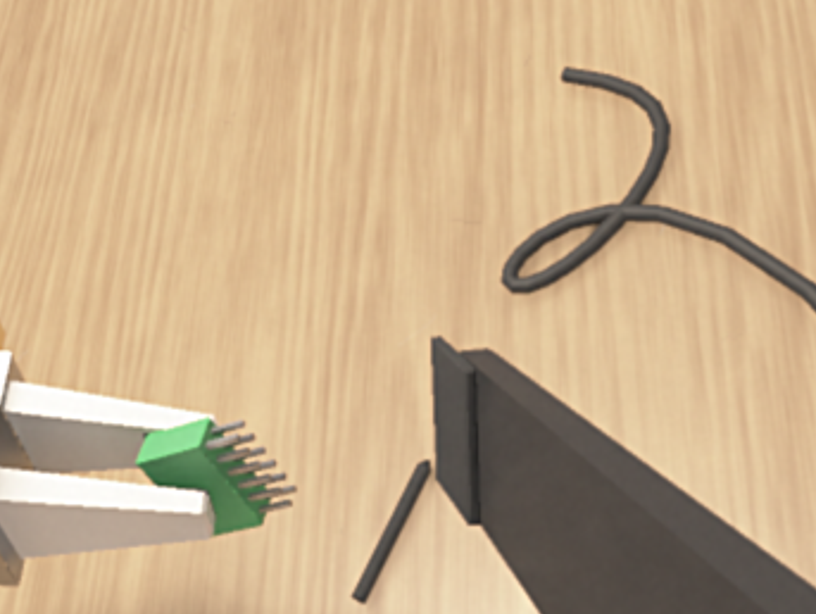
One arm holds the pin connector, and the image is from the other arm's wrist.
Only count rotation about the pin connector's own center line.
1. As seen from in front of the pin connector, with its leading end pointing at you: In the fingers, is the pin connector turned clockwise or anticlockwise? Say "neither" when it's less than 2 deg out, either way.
Clockwise
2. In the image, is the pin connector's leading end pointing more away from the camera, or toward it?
Toward
